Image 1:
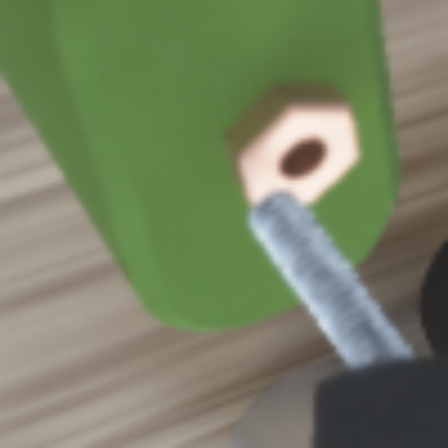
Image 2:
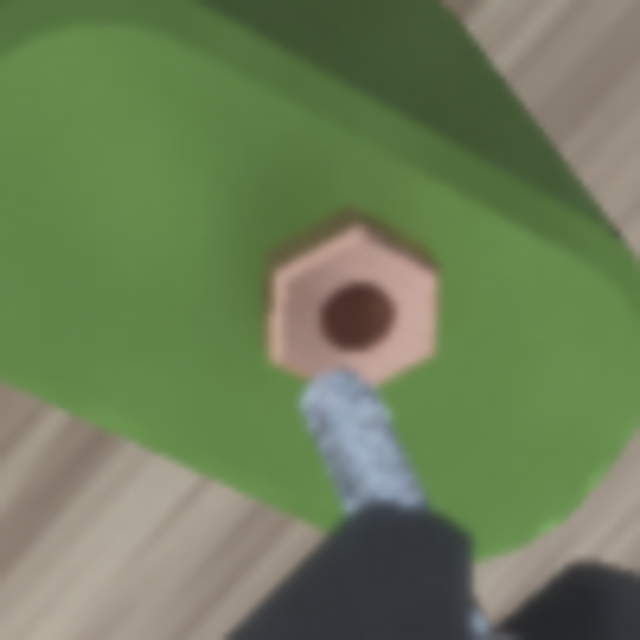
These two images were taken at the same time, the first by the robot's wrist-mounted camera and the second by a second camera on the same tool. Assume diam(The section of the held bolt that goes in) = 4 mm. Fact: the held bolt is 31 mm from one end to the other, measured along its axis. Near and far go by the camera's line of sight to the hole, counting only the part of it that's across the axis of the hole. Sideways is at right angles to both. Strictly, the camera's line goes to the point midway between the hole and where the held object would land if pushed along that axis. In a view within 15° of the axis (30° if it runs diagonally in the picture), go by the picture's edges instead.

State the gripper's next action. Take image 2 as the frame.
Shift the held bolt 2.8 mm right and 2.7 mm toward the camera. Then slide it straight in.
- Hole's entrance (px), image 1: [303, 158]
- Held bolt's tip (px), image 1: [272, 207]
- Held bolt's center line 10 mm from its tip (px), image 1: [337, 298]
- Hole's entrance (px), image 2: [357, 317]
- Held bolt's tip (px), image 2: [338, 400]
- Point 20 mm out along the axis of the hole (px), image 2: [448, 499]
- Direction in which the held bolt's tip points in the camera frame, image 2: [-0.25, -0.42, 0.87]
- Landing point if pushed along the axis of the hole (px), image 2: [328, 379]
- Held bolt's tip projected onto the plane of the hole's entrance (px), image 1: [257, 185]
